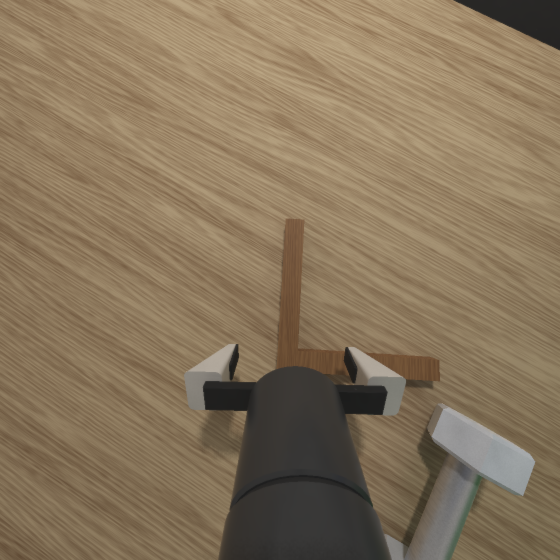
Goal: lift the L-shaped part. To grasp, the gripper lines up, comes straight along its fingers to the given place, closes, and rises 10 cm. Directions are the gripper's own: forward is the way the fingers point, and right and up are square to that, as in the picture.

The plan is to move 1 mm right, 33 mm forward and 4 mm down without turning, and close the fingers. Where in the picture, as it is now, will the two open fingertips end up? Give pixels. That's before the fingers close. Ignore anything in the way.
(246, 333) and (336, 335)

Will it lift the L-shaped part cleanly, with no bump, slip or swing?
Yes.
